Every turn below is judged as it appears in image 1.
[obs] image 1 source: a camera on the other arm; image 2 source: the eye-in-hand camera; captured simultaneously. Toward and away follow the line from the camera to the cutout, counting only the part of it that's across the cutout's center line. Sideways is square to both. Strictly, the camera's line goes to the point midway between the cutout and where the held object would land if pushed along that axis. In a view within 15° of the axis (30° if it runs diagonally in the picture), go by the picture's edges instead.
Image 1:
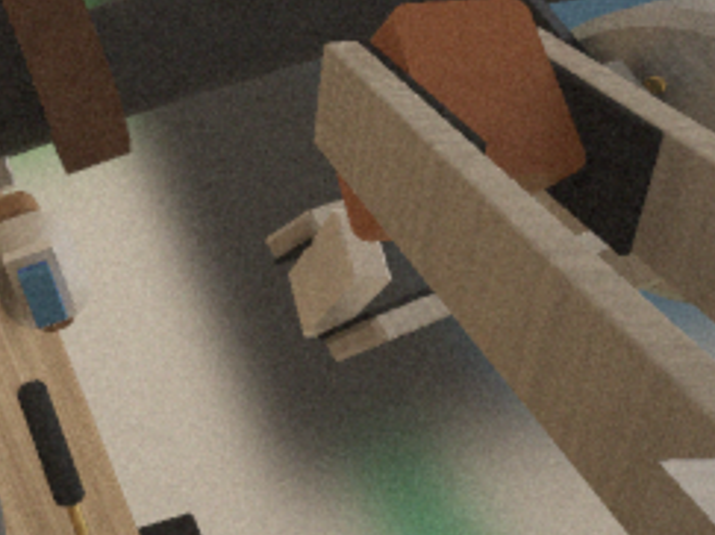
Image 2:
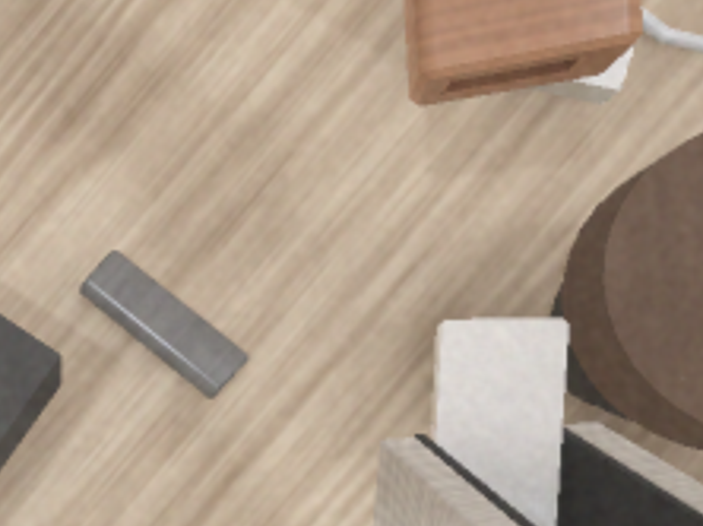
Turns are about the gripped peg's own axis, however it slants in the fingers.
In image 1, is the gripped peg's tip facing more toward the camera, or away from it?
Toward
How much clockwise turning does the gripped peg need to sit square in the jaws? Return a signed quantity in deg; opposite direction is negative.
-19
